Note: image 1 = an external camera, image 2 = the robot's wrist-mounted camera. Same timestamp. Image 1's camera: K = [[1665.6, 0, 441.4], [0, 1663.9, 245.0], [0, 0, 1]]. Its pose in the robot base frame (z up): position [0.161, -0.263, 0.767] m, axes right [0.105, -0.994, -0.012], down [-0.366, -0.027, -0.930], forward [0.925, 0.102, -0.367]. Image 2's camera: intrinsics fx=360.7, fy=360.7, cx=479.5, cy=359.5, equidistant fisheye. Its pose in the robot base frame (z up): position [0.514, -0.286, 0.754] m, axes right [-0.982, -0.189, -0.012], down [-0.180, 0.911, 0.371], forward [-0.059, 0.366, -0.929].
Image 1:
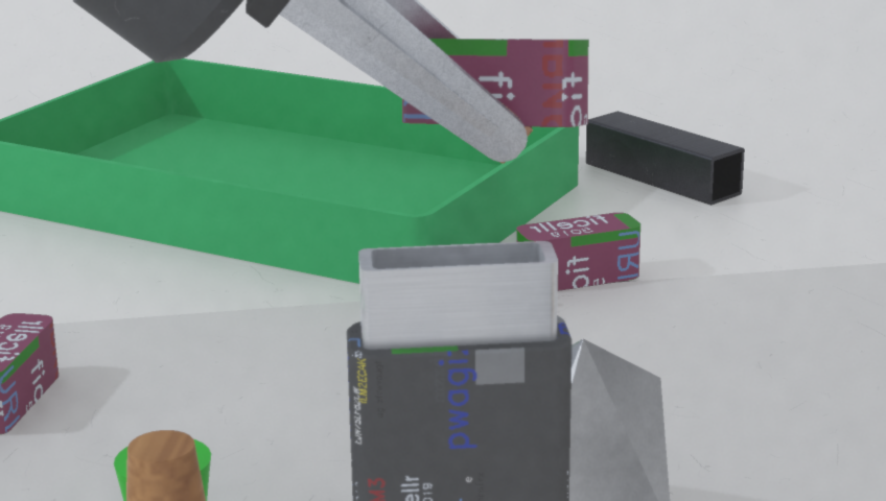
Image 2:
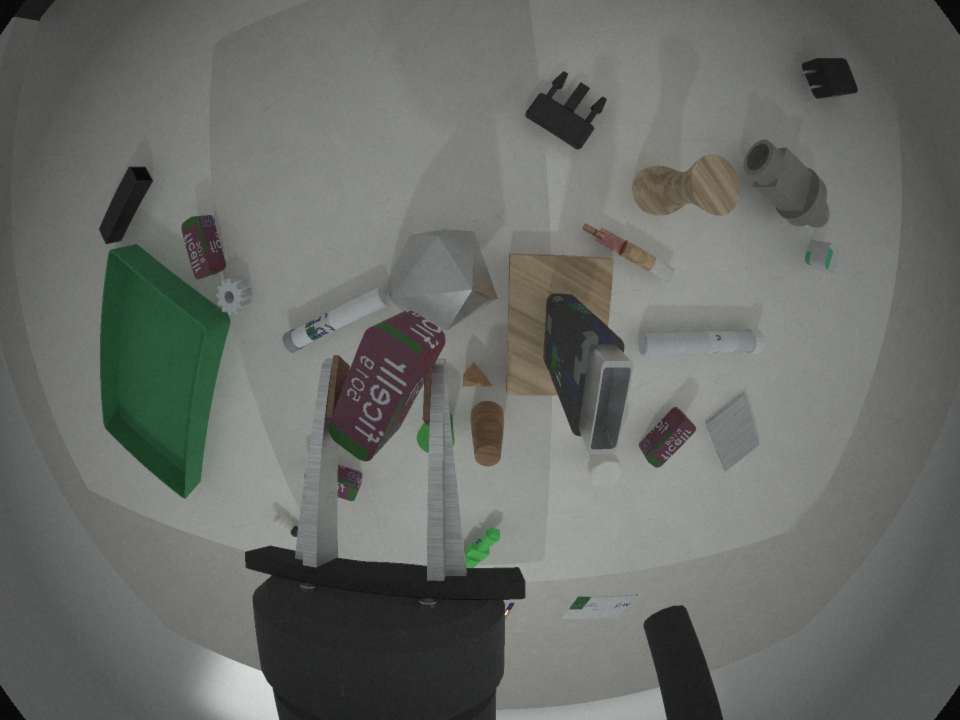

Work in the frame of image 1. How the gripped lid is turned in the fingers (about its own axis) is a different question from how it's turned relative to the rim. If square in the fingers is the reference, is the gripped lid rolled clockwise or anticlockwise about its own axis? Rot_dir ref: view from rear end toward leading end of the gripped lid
Clockwise
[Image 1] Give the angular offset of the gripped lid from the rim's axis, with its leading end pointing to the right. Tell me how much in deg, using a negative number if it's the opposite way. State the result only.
-1
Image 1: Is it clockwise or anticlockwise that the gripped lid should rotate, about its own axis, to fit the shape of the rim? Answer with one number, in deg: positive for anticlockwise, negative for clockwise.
29
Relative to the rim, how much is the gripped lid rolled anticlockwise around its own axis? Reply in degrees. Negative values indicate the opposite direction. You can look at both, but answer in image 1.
-29
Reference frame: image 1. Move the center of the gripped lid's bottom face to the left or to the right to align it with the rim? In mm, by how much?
Left, 7.8 mm
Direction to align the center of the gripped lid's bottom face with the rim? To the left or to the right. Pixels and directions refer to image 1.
Left
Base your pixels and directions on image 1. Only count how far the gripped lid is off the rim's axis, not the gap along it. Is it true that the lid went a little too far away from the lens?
Yes
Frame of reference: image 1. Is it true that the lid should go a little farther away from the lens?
No
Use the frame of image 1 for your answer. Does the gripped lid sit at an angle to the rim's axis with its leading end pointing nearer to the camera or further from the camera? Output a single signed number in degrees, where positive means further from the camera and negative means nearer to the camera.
-14
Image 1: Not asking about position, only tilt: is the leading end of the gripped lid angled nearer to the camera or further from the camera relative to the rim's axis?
Nearer
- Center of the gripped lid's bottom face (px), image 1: (494, 123)
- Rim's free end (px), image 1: (457, 255)
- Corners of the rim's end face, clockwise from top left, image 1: (358, 248), (550, 240), (559, 262), (360, 271)
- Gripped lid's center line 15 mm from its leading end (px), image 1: (494, 59)
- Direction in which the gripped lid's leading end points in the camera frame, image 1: [0.00, 0.99, 0.13]
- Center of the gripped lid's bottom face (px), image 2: (399, 375)
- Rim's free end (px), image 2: (610, 410)
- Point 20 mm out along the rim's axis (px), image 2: (629, 442)
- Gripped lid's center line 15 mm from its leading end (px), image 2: (375, 394)
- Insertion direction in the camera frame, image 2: [0.01, -0.37, 0.93]
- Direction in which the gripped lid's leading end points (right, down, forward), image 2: [0.26, -0.32, 0.91]
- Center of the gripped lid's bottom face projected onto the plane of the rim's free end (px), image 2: (401, 370)
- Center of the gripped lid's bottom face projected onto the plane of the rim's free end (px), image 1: (494, 139)
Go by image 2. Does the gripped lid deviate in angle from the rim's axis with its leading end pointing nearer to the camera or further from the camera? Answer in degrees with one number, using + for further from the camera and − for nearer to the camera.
4
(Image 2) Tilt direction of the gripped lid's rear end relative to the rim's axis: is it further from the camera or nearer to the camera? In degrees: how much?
Nearer, 4°
